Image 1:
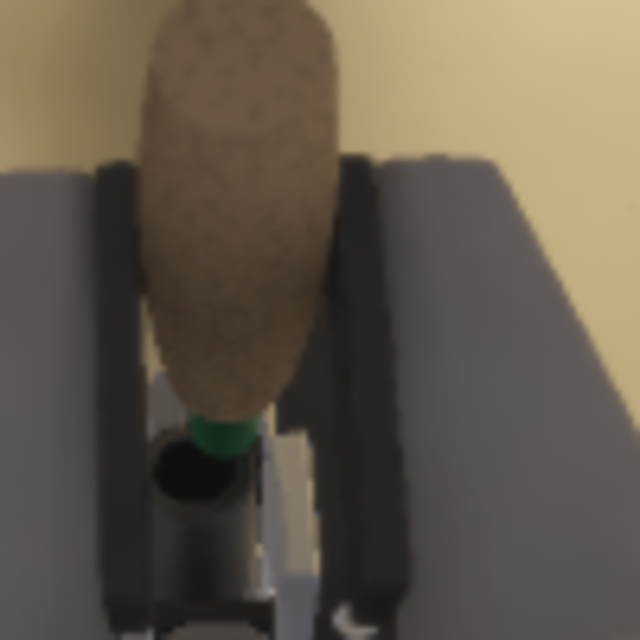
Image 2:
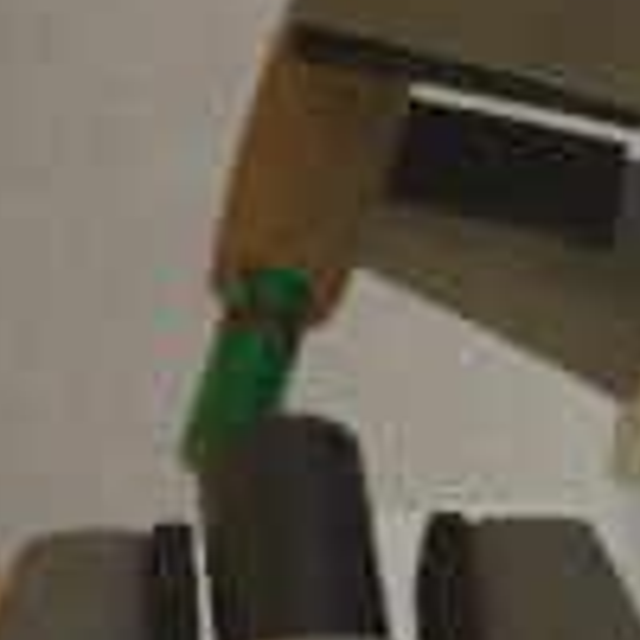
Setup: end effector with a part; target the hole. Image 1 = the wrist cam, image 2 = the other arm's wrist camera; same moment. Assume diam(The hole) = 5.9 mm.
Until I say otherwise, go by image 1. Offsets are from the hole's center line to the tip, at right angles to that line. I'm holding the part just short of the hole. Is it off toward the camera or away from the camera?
It's off away from the camera.
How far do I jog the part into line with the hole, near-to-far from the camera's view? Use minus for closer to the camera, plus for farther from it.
-3.4 mm
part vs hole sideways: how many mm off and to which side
2.2 mm, right
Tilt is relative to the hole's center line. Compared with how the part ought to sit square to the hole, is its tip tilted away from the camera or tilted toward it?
Away from the camera
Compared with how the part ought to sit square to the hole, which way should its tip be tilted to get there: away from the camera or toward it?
Toward it
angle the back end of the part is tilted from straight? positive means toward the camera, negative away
+20°
